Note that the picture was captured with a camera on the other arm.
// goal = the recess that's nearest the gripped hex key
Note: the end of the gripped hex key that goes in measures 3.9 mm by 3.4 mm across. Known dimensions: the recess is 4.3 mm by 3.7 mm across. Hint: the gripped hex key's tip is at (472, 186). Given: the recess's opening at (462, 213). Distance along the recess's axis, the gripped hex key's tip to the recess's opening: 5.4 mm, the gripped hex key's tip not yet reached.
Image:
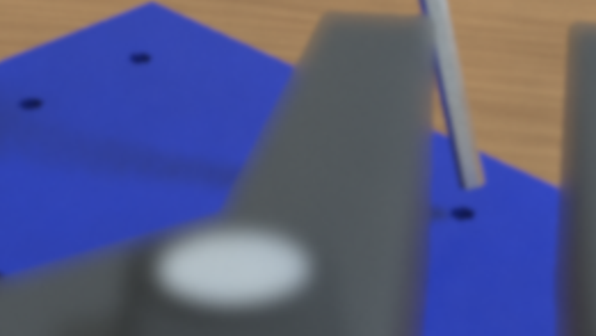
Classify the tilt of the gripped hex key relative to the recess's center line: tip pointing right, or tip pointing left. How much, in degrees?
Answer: 14 deg right
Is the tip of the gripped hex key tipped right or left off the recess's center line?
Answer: right
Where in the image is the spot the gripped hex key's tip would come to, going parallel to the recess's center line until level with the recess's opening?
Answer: (471, 217)
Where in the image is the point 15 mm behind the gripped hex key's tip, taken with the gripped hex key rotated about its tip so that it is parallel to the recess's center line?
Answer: (476, 96)
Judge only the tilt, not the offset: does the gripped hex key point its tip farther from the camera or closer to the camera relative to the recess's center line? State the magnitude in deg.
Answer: 13 deg closer
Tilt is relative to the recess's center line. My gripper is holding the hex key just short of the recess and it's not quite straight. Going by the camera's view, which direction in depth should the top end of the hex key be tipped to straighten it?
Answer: Toward the camera
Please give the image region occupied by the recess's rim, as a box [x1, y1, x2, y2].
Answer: [449, 206, 475, 220]
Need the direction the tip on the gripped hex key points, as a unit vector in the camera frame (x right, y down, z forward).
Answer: [0.19, 0.94, 0.29]
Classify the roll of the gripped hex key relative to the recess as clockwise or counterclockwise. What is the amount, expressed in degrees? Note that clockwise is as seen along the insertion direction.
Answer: Unclear from this view: probably between 20 deg clockwise and 20 deg counterclockwise. A closer look or another angle would help.
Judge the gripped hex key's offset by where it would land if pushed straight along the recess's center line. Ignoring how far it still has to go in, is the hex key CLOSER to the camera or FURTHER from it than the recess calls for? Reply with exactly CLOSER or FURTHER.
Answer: CLOSER
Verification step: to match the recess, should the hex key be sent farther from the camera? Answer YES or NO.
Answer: YES
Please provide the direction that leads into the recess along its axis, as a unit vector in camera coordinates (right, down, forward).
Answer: [-0.06, 0.87, 0.49]
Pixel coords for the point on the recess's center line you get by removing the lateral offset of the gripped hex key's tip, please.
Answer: (463, 182)
